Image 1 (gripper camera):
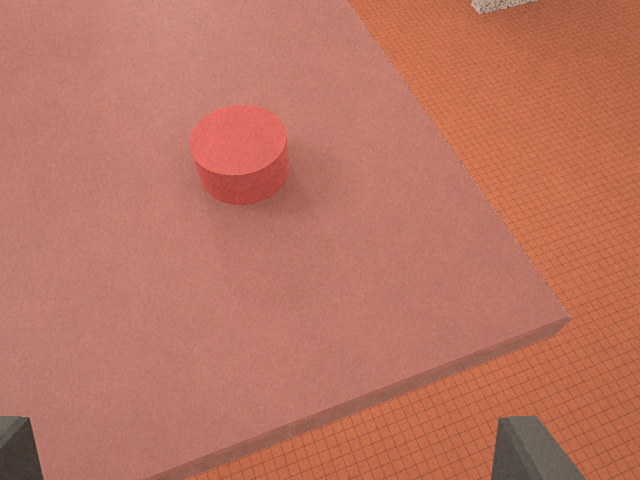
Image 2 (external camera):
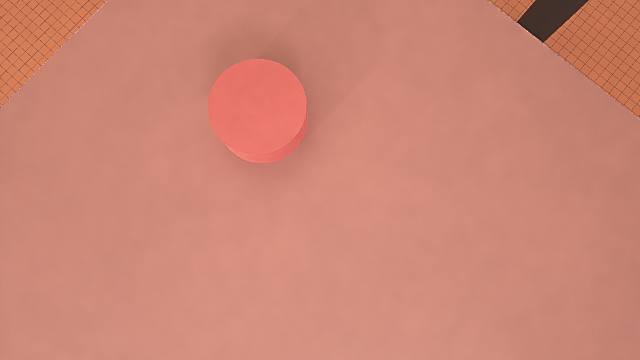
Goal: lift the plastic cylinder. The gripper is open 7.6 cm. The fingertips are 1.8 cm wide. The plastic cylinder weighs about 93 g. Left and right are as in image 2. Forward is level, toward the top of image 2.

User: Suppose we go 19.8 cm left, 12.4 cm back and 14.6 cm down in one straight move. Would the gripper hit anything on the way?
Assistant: Yes
